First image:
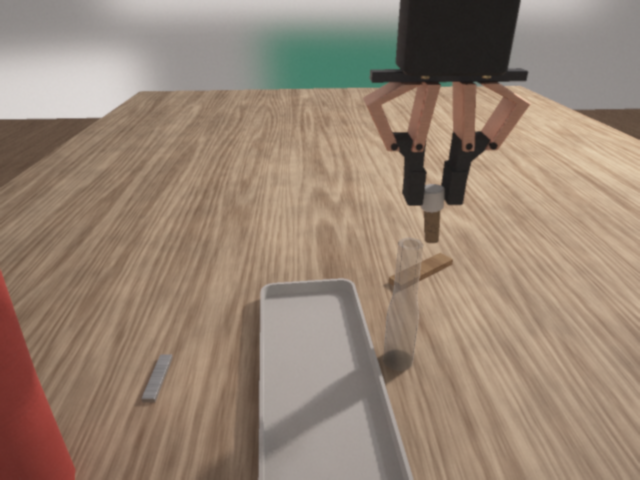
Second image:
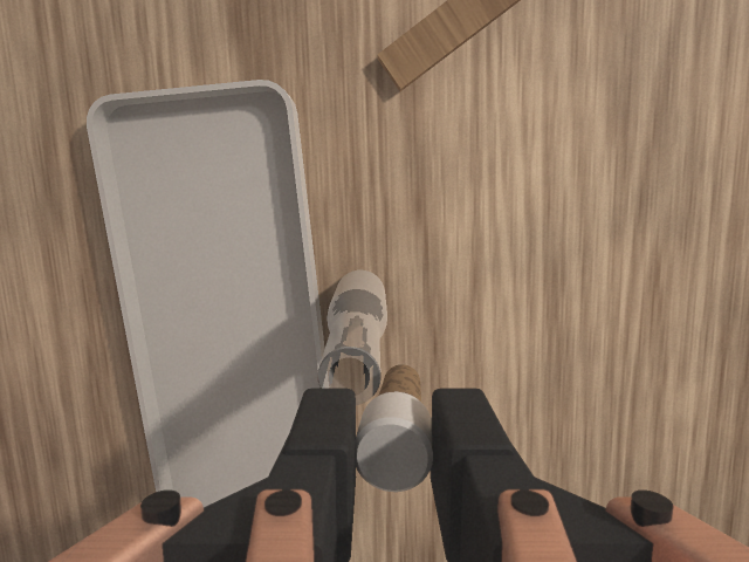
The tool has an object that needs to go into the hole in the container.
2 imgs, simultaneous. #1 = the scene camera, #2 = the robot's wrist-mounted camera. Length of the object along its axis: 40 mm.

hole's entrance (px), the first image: (410, 243)
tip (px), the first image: (431, 240)
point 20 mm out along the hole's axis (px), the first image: (413, 218)
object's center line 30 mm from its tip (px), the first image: (432, 201)
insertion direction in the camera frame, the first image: [0.00, 0.87, 0.49]
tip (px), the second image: (402, 382)
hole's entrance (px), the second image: (349, 377)
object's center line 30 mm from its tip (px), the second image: (395, 433)
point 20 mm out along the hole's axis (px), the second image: (344, 408)
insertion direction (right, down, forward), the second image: [0.00, -0.18, 0.98]
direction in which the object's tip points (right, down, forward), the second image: [0.10, -0.16, 0.98]
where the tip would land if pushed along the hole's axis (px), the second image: (401, 378)
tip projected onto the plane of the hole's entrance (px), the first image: (431, 243)
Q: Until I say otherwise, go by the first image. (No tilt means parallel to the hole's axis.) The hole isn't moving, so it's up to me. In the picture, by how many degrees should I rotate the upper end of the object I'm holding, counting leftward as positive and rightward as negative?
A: -6°
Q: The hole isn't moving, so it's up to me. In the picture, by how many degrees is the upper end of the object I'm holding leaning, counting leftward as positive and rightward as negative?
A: 6°
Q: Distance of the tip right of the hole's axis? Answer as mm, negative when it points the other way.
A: 14.1
